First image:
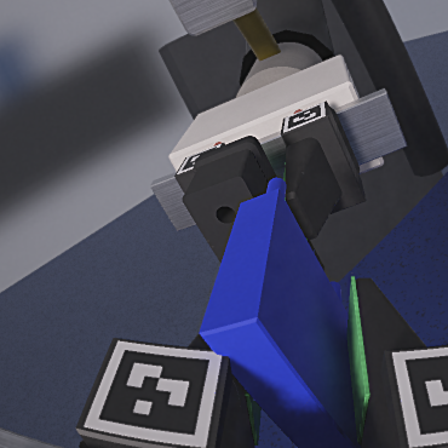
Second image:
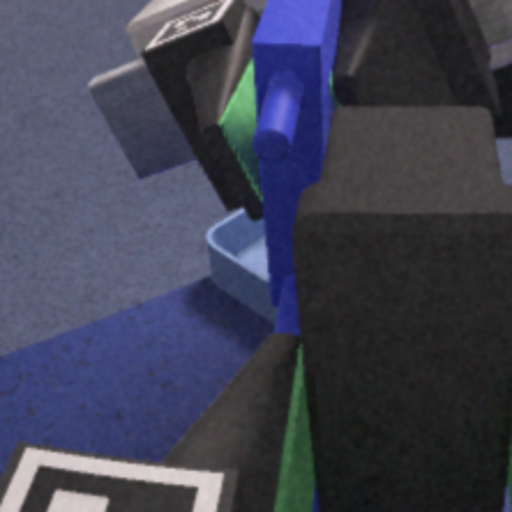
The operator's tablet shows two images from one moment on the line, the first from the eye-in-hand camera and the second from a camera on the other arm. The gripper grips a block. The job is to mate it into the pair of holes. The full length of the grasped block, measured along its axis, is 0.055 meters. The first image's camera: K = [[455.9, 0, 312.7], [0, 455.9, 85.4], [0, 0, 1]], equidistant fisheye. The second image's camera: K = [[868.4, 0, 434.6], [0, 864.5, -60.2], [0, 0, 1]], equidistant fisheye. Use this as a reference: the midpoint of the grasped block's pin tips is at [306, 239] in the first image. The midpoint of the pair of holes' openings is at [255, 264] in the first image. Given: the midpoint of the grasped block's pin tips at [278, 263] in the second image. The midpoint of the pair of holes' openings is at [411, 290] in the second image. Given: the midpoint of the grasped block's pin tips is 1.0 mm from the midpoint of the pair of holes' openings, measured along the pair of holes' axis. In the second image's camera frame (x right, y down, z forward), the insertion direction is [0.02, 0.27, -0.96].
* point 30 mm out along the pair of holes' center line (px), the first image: [241, 348]
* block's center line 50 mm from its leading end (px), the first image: [301, 397]
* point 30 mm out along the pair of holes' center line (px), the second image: [411, 166]
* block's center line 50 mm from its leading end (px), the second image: [315, 75]
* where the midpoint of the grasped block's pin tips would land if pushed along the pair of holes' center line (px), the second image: [277, 267]
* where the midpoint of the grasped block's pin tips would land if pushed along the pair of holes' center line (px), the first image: [306, 237]
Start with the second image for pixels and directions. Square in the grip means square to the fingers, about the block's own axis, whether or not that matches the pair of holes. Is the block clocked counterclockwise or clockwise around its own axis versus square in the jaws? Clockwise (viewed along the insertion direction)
counterclockwise
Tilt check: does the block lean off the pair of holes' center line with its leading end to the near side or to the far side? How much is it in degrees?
far side, 3°
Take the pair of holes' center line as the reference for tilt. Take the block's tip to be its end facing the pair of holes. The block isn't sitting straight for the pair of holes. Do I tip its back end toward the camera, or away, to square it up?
Away
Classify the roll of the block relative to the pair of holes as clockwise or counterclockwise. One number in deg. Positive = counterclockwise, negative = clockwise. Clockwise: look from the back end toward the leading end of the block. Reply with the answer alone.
1
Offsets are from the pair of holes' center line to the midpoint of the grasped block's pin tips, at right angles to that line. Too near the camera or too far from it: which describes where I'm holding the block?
Too near the camera.
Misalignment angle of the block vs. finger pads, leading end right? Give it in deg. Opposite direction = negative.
-1
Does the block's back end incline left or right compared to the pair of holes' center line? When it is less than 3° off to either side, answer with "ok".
ok
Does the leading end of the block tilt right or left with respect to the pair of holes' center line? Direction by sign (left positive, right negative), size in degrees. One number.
-1
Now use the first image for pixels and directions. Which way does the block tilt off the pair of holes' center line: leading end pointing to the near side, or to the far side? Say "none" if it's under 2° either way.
far side
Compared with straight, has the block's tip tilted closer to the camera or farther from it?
Farther from the camera.
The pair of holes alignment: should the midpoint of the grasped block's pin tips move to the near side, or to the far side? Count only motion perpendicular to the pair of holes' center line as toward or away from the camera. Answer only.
far side
